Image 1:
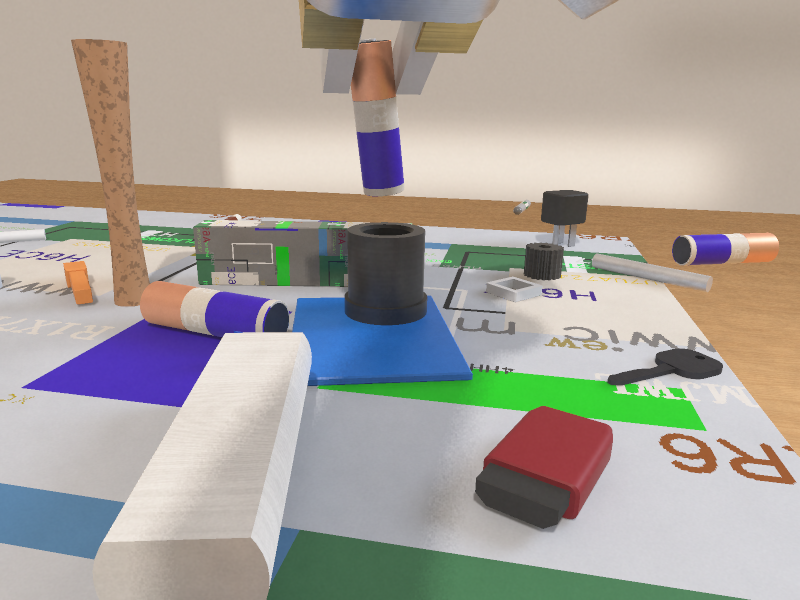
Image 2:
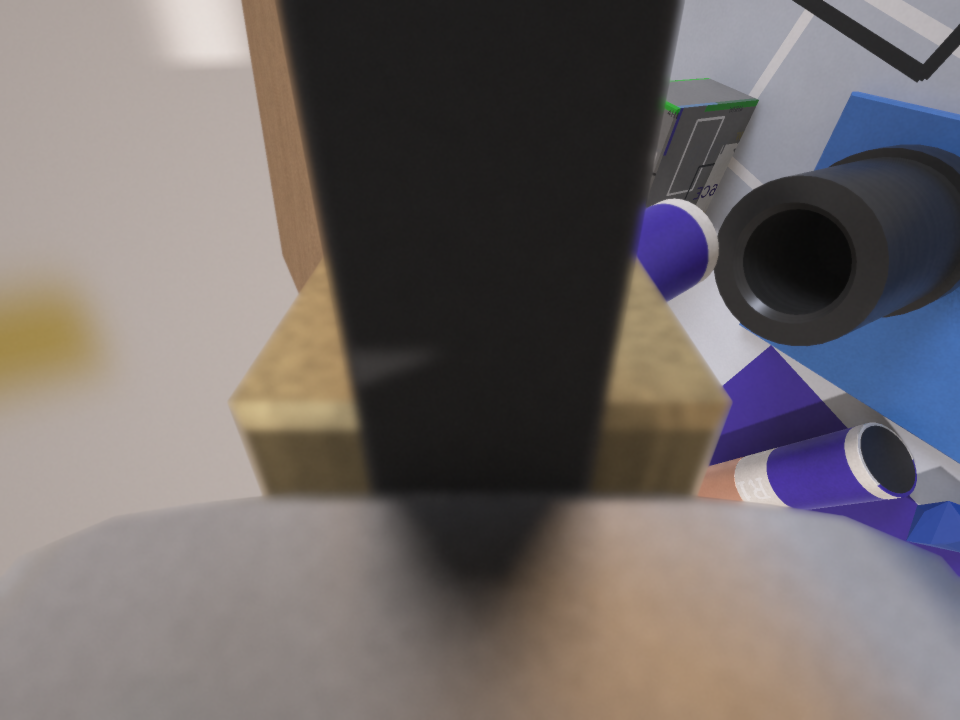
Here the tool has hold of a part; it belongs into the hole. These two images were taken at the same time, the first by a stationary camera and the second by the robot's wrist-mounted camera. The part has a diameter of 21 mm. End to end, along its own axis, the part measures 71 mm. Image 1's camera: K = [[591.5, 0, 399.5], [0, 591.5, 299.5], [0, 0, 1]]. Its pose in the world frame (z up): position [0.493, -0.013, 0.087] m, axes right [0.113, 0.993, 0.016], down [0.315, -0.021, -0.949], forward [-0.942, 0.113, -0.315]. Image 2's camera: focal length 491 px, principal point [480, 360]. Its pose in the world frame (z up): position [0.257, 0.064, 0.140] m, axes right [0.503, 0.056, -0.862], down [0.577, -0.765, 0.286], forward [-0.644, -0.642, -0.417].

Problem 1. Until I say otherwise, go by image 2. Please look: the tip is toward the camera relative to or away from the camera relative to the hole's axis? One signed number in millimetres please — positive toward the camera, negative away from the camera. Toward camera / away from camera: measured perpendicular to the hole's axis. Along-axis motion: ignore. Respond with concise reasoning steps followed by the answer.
Image 2: tip at [678, 243], hole at [788, 265]
Image 1: tip at [384, 191], hole at [386, 229]
Let g be the gap along the axis, d the offset away from image 2's camera, and s the offset downward in image 2
s ≈ -12.1 mm
In image 2 it looks 18.8 mm out along the axis: 0.53 g + 0.84 d + 0.07 s = 18.8
In image 1 it looks 19.4 mm out along the axis: 0.98 g + 0.14 d - 0.15 s = 19.4
Solving: g = 16.0 mm, d = 13.3 mm
Answer: -13.3

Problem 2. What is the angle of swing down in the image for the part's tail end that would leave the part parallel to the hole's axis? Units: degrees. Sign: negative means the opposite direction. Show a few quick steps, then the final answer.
Tip at [678, 243]
10 mm back along its center line: [649, 258]
If it were straight, that would be at [647, 251]
The difference has a component of 7.0 px down in the image
At about 4.45 px/mm, that's 7.0 / 4.45 = 1.6 mm
Its tail end leans asin(1.6 / 10) = 9° that way, so its tip points up in the image
Answer: -9

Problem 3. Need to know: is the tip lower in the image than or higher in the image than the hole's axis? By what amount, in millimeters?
higher, 12.1 mm
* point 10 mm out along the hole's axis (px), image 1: [386, 209]
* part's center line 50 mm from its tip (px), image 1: [373, 87]
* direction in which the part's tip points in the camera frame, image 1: [0.09, 0.90, 0.42]
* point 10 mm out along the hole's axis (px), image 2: [760, 274]
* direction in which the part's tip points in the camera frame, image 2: [0.81, -0.43, 0.40]
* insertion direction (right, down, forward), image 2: [0.86, -0.29, 0.42]
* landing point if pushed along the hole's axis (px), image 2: [723, 231]
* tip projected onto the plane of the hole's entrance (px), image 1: [384, 222]

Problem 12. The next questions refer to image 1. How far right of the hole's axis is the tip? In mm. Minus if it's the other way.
-1.2

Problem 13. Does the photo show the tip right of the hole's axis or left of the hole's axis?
left
